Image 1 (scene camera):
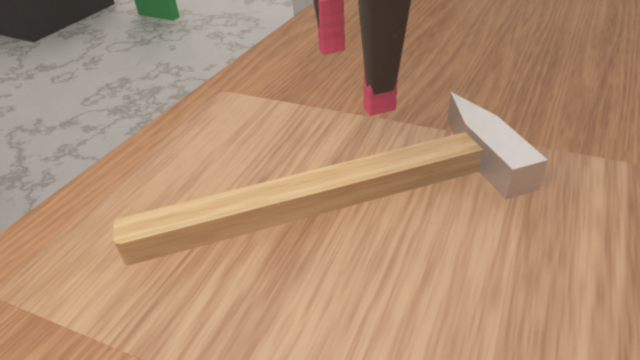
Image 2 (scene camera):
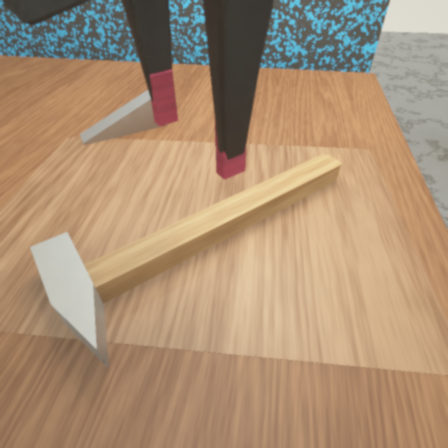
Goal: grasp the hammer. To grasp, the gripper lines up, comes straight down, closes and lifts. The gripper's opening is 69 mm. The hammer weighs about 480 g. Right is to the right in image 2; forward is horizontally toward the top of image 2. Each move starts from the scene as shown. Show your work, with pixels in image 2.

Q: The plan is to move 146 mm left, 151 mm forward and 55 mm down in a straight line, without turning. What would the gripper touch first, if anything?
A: Path of the gripper's tip: (195, 144) to (76, 120)
Height above the table: 89 mm to 34 mm
Nothing is in the way.
Answer: Nothing

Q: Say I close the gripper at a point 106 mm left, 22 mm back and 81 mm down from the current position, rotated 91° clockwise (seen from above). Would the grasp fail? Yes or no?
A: Open fingertips: (13, 275) and (106, 236)
Their height above the table: 8 mm
Way in: clear.
The fingers overlap it by 18 mm from their tips.
Width at the pads: 25 mm
Once gripped, the pads press on it head-on.
Weight: about 480 g
Center of mass: (99, 275), 44 mm horizontally from the middle of where it's gripped
The pads can hold that.
Answer: No
